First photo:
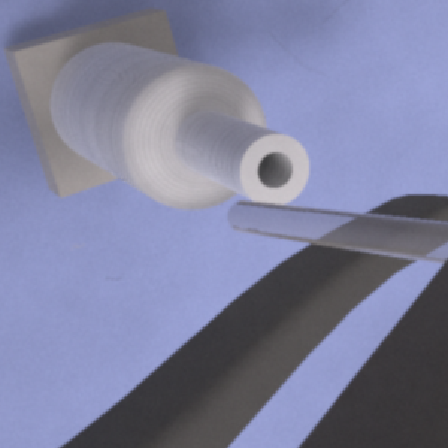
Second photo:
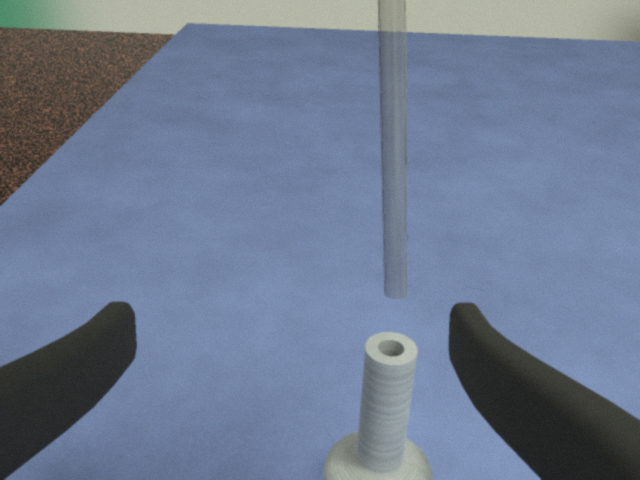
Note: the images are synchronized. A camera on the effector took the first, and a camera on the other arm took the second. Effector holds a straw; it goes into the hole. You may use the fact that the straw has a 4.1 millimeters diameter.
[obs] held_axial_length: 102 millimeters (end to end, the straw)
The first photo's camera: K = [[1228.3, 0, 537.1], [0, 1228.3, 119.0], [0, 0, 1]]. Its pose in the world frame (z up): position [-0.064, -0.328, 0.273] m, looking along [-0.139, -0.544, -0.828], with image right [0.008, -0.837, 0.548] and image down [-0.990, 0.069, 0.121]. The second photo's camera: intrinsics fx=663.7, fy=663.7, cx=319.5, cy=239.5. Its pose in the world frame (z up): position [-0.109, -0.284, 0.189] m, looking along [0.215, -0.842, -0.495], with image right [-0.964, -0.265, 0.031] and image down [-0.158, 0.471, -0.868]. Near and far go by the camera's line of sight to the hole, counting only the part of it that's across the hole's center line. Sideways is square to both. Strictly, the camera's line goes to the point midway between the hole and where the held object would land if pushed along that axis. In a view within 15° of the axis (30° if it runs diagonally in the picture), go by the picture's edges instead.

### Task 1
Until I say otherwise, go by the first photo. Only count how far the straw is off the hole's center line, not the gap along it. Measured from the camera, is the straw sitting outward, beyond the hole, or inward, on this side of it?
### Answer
Inward

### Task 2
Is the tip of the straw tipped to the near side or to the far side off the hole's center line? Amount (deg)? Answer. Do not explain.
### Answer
2° to the near side

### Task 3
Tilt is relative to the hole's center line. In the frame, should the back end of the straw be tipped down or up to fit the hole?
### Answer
down

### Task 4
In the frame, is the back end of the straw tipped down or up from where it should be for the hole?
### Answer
up
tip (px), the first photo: (242, 216)
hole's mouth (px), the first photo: (275, 170)
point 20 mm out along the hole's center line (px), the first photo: (330, 193)
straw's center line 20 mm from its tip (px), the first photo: (319, 226)
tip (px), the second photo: (395, 293)
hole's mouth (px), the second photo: (391, 348)
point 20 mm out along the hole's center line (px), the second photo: (400, 265)
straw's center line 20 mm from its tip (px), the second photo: (394, 183)
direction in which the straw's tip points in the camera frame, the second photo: [0.06, 0.92, 0.38]
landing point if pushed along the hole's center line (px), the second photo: (385, 391)
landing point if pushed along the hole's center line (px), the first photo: (187, 187)

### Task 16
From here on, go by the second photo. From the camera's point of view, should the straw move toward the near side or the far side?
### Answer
Toward the far side.
